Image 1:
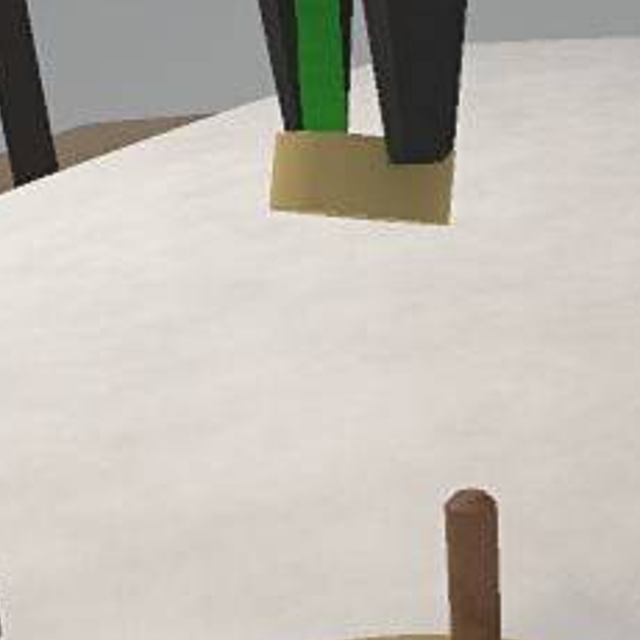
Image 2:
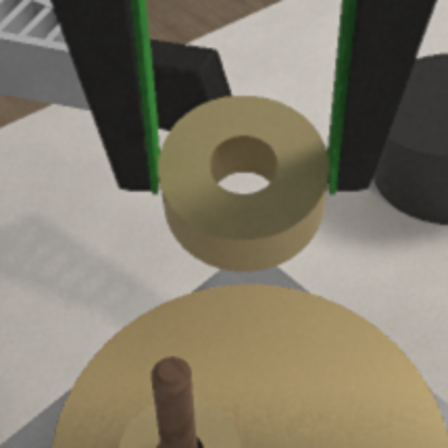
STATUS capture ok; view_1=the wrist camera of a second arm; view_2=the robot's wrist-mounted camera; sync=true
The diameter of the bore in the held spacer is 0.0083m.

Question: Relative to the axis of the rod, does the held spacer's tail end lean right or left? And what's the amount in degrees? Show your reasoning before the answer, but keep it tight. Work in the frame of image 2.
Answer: Leading end at (244, 199)
10 mm back along its center line: (243, 157)
If it were straight, that would be at (244, 146)
The difference has a component of 1.7 px left
At about 8.32 px/mm, that's 1.7 / 8.32 = 0.2 mm
Its tail end leans asin(0.2 / 10) = 1° that way, so its leading end points right
Answer: 1° left

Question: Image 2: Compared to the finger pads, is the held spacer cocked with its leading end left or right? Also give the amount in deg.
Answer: 0°

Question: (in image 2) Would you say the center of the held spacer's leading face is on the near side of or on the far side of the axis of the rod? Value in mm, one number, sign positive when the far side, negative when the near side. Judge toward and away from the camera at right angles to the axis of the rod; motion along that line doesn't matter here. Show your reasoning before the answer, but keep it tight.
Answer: Image 2: leading end at (244, 199), rod at (170, 370)
Image 1: leading end at (358, 217), rod at (470, 493)
Let g be the gap along the axis, d the offset away from image 2's camera, and s the offset to the right in image 2
s ≈ 11.3 mm
In image 2 it looks 19.8 mm out along the axis: 0.5 g + 0.86 d - 0.07 s = 19.8
In image 1 it looks 31.7 mm out along the axis: 0.96 g - 0.16 d + 0.23 s = 31.7
Solving: g = 31.3 mm, d = 5.8 mm
Answer: 5.8

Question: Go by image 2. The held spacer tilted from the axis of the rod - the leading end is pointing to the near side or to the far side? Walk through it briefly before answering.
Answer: If it were straight, the held spacer would be seen about 40° from end-on
It's seen about 30° from end-on
Its tail end leans 40 - 30 = 10° to the near side, so its leading end points to the far side
Answer: far side
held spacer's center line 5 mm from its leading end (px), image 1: (362, 174)
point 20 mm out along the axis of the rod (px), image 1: (461, 317)
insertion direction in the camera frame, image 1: [0.07, 0.97, 0.23]
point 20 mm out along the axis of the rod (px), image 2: (162, 292)
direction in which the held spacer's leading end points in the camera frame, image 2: [0.01, 0.57, 0.82]
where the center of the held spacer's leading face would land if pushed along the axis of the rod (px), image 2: (244, 332)
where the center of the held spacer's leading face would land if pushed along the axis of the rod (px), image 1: (376, 482)
